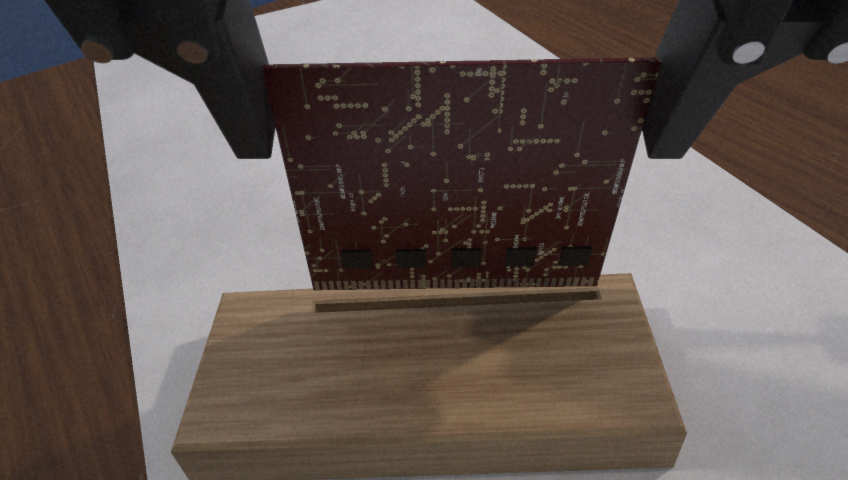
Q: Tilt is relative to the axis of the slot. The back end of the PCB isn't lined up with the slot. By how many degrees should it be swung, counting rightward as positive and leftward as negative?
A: -3°
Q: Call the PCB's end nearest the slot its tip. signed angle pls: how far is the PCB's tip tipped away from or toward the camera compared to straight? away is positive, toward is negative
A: +5°
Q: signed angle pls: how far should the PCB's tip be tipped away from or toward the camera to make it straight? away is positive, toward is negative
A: -5°
